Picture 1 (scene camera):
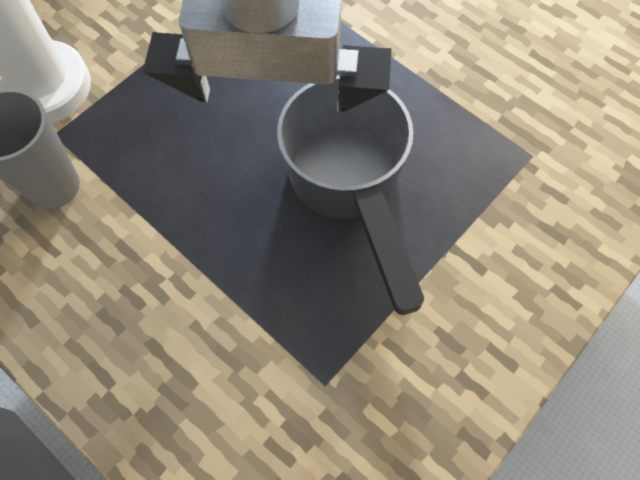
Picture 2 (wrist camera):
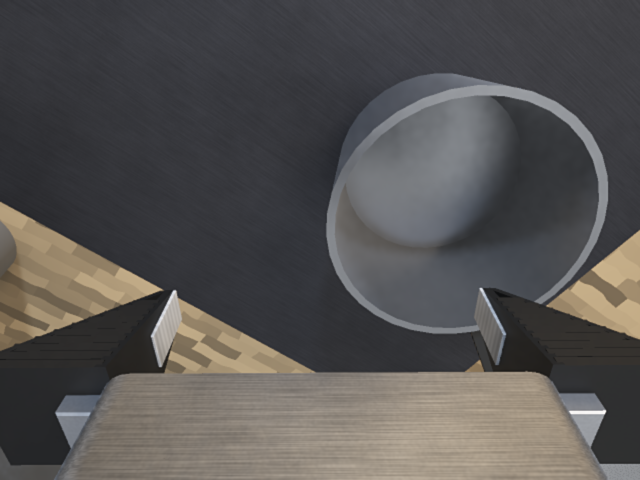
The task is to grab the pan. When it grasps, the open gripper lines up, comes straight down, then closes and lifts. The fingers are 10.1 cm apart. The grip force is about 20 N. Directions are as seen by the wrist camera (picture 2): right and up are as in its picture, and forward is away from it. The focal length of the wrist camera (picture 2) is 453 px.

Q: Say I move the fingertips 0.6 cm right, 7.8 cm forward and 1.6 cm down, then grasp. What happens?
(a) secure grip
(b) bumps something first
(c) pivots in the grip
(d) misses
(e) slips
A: b

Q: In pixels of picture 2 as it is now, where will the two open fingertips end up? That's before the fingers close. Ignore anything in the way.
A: [238, 314] and [435, 313]
